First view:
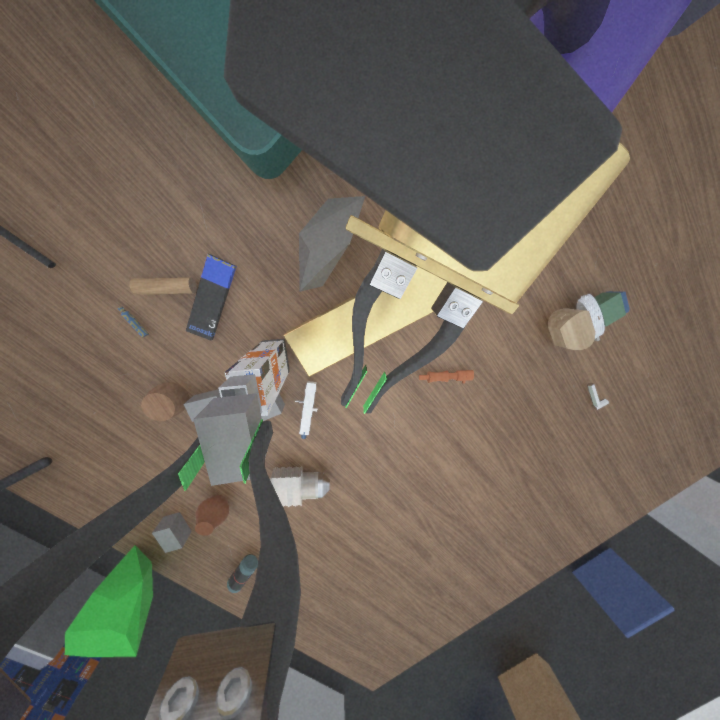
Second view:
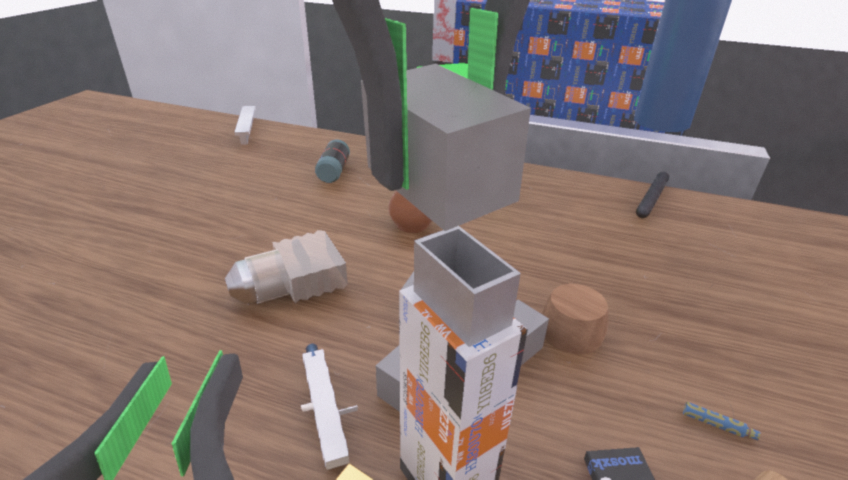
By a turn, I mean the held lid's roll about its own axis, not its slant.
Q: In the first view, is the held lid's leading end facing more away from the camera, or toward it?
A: Away
